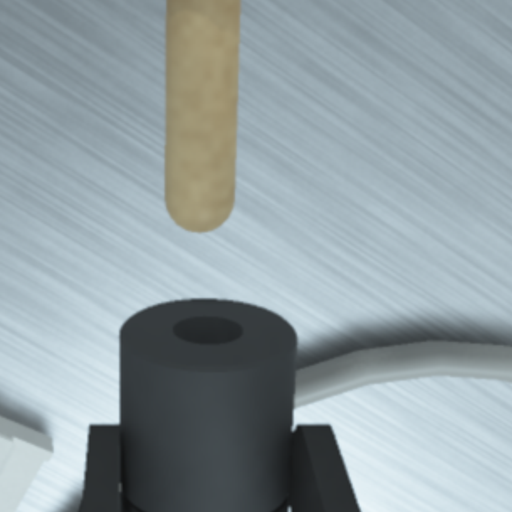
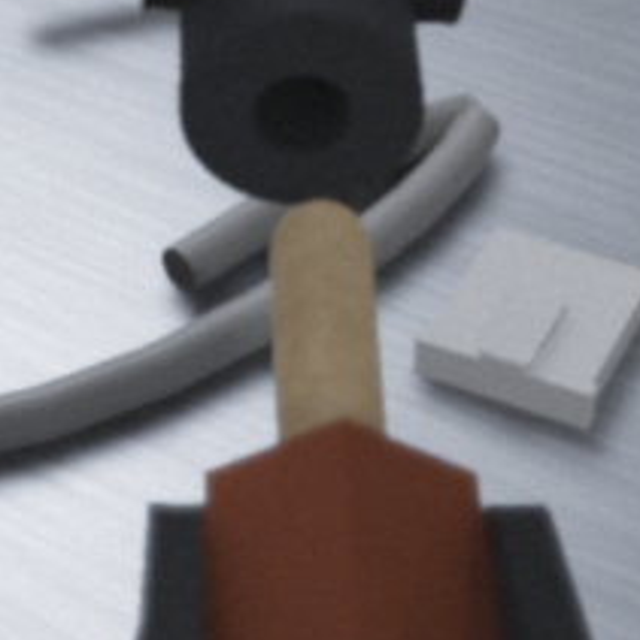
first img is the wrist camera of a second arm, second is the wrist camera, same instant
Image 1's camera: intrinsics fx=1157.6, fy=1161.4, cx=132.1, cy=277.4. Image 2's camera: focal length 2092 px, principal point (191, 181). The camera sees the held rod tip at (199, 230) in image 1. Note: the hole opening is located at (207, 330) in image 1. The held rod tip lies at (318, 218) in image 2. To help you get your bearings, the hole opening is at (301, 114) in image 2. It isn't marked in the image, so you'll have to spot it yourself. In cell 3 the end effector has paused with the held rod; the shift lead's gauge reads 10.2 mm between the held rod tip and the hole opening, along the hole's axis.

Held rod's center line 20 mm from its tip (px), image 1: (202, 27)
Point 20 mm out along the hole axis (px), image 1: (212, 138)
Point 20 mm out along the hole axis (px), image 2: (311, 298)
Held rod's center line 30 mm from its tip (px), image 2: (338, 547)
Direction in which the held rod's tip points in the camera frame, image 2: [0.01, -0.64, 0.77]
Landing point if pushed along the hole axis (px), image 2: (313, 129)
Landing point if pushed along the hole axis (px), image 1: (197, 324)

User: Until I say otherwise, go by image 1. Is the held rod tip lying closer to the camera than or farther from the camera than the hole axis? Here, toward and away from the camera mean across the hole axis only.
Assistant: Farther

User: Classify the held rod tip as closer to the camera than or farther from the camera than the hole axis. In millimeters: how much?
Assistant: Farther, 1.2 mm

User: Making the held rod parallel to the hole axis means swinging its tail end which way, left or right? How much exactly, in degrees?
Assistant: 0 degrees

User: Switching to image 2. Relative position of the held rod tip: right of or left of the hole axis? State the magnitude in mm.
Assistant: Right, 0.8 mm
